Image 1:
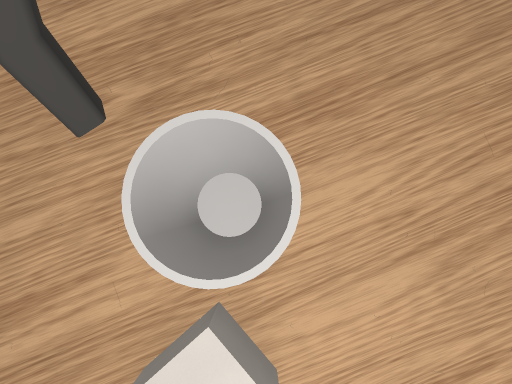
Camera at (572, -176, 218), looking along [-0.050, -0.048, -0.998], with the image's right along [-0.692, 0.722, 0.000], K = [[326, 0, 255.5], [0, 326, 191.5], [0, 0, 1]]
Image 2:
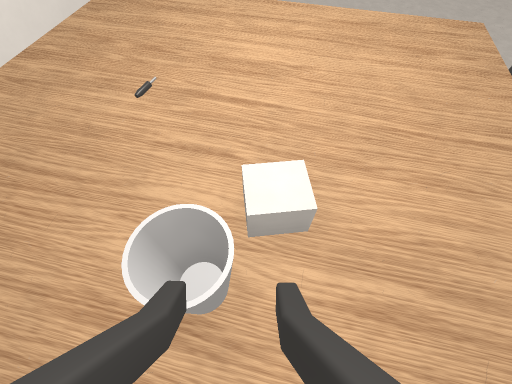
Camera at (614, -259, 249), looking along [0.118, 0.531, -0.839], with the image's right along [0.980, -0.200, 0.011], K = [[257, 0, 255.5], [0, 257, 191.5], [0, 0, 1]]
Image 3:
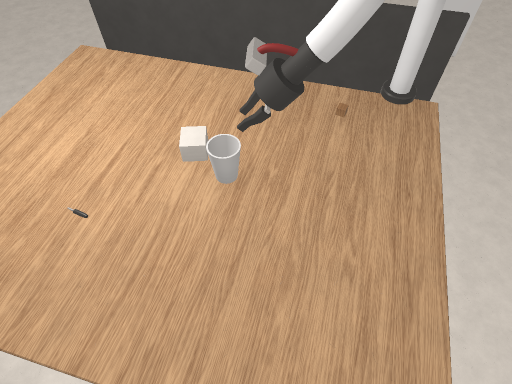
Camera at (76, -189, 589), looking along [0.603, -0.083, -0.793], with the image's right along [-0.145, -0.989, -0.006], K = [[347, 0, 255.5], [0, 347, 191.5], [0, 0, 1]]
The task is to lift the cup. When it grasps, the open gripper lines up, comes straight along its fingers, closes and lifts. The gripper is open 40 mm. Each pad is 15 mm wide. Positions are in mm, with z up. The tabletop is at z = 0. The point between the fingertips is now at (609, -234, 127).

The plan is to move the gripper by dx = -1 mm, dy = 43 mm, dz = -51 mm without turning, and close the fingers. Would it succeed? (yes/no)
yes

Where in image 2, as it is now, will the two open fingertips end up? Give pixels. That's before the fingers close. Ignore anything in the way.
(197, 248) and (254, 249)

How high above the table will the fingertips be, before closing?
76 mm
